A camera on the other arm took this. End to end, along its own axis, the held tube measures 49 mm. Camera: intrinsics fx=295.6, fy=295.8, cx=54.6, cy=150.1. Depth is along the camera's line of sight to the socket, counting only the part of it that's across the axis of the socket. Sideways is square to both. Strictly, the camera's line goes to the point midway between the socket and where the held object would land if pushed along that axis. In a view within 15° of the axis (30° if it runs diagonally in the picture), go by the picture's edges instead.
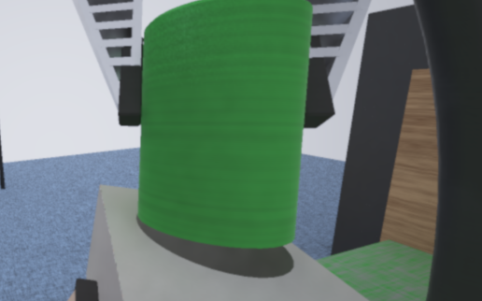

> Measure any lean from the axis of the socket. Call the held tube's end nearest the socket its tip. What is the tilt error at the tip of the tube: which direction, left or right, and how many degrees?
Right, 9.1°

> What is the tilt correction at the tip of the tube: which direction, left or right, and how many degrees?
Left, 9.1°

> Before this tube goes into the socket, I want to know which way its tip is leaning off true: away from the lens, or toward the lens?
Toward the lens
